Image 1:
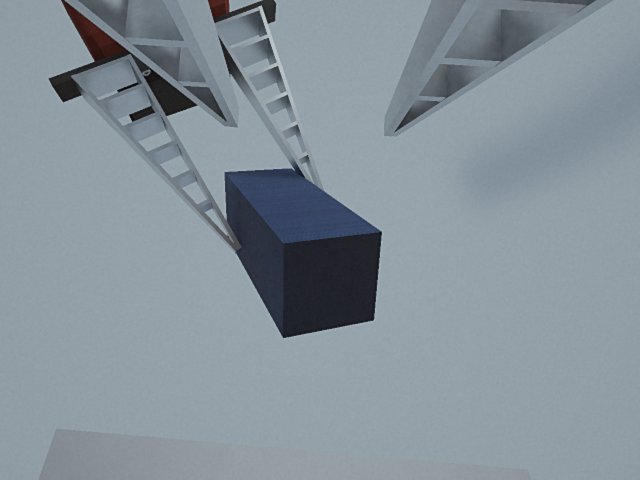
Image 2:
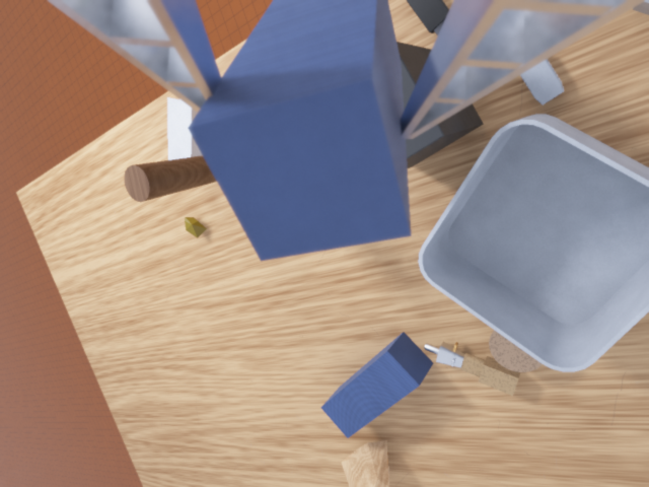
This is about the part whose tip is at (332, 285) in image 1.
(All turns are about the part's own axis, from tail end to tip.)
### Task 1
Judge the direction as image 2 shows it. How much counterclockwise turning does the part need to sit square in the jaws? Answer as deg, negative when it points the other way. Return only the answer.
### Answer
-21

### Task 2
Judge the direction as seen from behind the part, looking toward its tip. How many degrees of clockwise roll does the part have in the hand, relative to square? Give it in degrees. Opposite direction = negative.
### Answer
-21

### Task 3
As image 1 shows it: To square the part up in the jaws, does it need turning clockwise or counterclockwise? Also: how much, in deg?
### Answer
21° counterclockwise

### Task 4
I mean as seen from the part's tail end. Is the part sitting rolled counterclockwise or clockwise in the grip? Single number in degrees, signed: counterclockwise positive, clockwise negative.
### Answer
21
